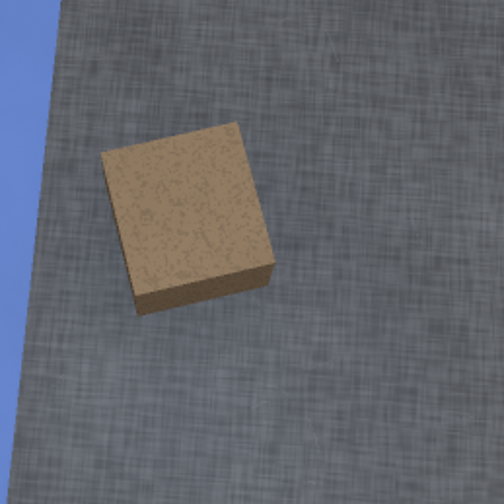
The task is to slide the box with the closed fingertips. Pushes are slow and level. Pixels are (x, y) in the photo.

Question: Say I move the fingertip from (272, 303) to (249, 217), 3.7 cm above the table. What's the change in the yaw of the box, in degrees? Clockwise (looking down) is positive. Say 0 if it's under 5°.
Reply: -32
